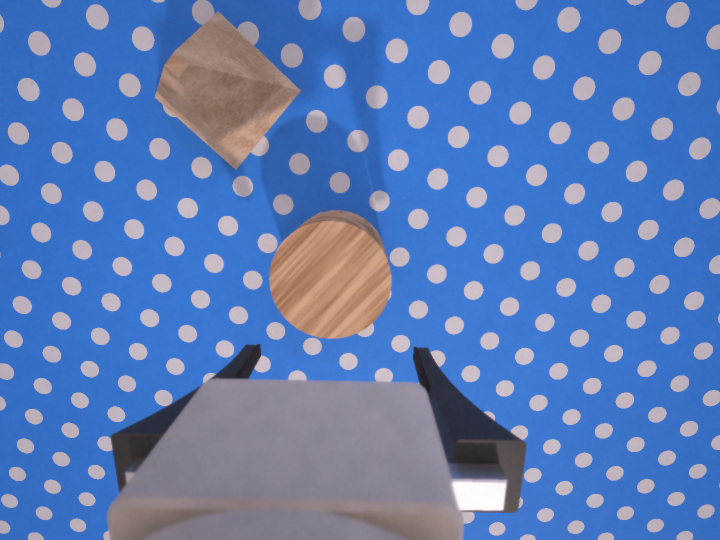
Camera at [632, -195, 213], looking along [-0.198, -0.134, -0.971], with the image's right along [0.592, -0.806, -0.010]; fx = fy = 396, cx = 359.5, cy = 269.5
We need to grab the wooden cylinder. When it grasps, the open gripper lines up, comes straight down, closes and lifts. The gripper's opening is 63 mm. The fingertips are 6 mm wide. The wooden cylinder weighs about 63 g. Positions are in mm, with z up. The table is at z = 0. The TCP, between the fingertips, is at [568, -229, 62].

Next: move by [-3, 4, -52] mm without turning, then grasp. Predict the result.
It slips out as the fingers close.

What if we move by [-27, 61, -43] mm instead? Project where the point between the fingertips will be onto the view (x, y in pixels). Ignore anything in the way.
[215, 287]

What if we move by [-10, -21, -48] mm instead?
[363, 348]

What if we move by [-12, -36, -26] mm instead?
[385, 385]

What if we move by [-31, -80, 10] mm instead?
[445, 516]

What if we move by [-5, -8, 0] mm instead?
[345, 372]

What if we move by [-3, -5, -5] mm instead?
[342, 357]

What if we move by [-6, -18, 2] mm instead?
[364, 387]
